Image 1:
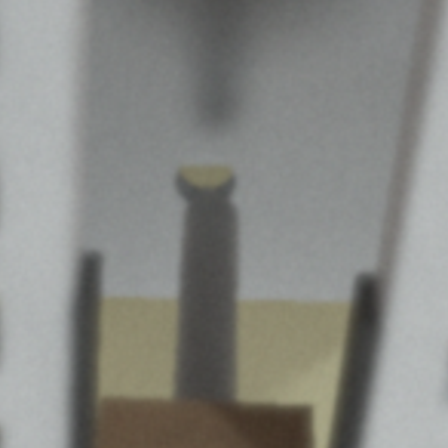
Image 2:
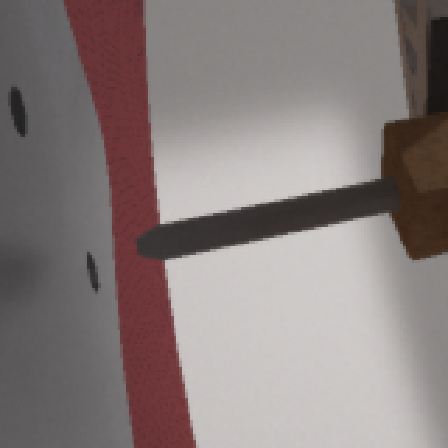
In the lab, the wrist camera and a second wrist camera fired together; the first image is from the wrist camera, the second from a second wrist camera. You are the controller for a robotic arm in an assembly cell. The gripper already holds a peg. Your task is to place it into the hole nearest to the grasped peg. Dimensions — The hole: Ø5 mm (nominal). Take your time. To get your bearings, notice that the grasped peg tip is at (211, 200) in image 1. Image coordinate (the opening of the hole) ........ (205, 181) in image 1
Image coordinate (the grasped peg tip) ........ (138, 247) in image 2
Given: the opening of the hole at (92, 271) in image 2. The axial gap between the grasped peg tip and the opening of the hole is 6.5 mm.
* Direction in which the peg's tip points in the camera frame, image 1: [0.04, -0.67, 0.74]
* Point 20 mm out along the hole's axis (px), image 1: (196, 321)
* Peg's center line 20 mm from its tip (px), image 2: (299, 214)

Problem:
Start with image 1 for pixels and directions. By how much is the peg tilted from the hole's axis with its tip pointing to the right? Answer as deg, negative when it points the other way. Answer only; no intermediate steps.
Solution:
-0.8
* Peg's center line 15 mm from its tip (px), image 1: (208, 313)

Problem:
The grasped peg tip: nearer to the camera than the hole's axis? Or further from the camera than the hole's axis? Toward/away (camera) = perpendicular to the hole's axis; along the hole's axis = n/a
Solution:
Nearer

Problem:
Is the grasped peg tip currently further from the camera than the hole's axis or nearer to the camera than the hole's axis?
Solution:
Nearer
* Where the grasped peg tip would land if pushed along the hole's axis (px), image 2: (87, 257)
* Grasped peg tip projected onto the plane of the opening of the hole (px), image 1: (213, 159)

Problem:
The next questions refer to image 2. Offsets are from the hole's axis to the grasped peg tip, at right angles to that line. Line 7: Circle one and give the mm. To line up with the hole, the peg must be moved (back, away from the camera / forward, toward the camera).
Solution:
Back, away from the camera, 1.1 mm

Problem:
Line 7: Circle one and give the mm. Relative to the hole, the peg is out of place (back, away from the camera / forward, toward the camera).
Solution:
Forward, toward the camera, 1.1 mm
